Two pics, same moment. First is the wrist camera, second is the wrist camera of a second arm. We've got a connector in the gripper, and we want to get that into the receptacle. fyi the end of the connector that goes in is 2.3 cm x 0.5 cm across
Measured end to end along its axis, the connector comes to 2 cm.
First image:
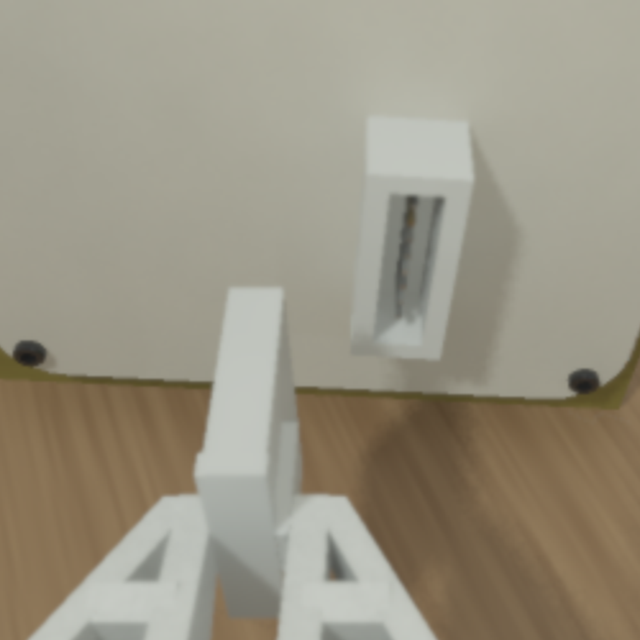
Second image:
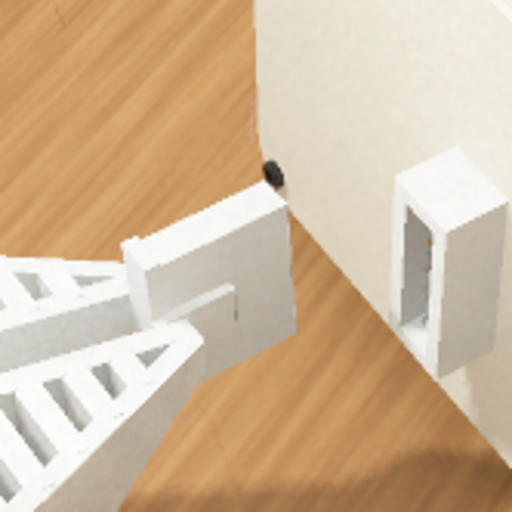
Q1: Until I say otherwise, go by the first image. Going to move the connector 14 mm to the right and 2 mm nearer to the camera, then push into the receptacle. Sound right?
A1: Not yet. Twist the connector 5.0 degrees clockwise, as seen from its rear end. Then make that move, and push it straight in.
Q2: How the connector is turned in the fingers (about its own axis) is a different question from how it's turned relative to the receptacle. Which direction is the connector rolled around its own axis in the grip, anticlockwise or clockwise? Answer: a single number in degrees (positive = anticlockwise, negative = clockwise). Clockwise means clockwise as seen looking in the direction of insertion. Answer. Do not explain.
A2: 0.4
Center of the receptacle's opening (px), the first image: [406, 275]
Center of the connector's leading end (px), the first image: [267, 361]
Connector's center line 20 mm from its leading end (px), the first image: [245, 552]
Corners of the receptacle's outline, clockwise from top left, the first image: [389, 193], [446, 196], [421, 345], [372, 343]
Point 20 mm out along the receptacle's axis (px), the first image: [409, 437]
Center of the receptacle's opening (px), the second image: [415, 281]
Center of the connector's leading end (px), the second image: [282, 257]
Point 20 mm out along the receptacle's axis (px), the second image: [278, 353]
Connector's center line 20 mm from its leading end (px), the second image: [144, 327]
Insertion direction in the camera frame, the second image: [0.83, -0.42, 0.38]
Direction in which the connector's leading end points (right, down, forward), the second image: [0.83, -0.42, 0.38]
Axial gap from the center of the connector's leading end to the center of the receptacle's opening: 10 mm
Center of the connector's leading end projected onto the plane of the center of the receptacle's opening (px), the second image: [352, 223]
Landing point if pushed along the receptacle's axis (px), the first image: [275, 283]
